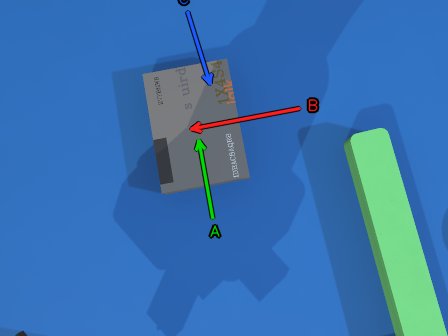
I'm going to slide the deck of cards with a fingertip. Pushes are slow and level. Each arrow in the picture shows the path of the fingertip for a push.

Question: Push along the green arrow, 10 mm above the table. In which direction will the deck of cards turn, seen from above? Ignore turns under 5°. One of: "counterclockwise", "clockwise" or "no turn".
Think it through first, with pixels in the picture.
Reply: The push goes from (212, 217) to (199, 141).
In the picture, it goes mostly up.
The center of mass is at (196, 126).
The push's line passes through the center of mass.
Pushing up, through the center of mass, slides it with almost no turn.
Answer: no turn
